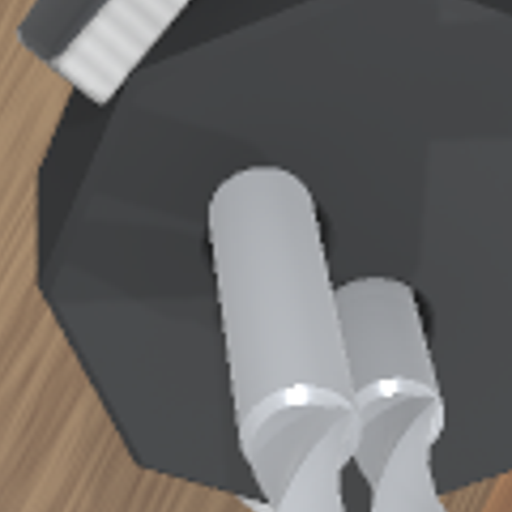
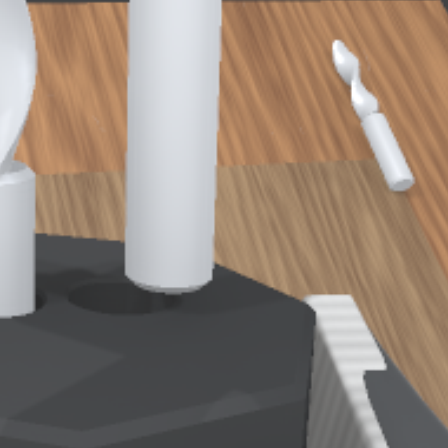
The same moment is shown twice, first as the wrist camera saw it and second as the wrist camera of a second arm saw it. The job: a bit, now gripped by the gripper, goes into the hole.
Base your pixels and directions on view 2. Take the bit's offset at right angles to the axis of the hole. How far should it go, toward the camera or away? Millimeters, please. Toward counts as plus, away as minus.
-2.2 mm

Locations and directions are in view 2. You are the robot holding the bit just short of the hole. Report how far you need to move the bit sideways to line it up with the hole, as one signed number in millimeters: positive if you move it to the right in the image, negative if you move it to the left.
-6.0 mm
